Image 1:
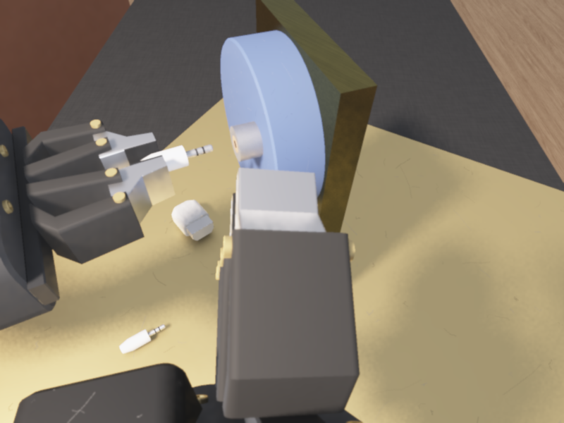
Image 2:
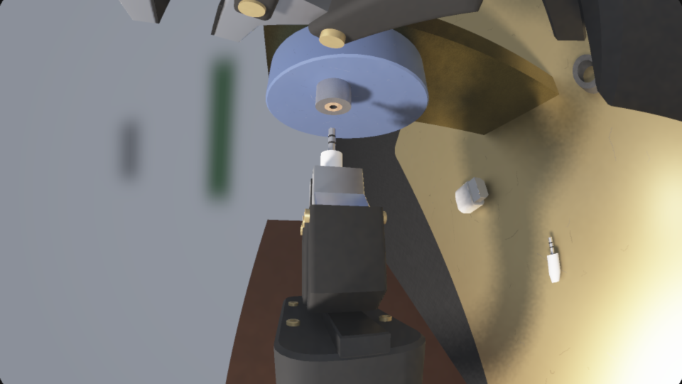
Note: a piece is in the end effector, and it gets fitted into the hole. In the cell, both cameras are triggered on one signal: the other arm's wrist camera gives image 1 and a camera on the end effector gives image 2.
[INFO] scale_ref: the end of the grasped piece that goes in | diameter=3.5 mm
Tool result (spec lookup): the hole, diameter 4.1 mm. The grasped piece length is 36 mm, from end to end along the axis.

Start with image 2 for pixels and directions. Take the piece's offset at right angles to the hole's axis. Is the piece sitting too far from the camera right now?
Yes
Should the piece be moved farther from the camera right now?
No
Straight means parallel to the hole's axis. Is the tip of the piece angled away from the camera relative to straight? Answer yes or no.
yes
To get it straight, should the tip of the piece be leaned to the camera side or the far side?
Lean it 6° to the camera side.
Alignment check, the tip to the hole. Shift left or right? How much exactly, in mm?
right, 0.4 mm
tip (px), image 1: [212, 147]
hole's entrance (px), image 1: [235, 144]
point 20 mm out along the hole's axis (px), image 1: [196, 153]
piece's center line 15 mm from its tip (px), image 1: [183, 156]
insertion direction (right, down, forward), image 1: [0.93, -0.27, 0.25]
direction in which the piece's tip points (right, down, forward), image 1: [0.89, -0.33, 0.31]
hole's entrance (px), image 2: [333, 107]
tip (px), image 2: [332, 128]
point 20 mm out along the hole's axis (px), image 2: [332, 143]
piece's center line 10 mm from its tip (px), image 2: [331, 146]
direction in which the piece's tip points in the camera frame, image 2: [0.00, -0.97, 0.26]
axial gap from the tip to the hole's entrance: 11.6 mm
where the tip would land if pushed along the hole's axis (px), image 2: [332, 108]
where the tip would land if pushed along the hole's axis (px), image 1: [234, 142]
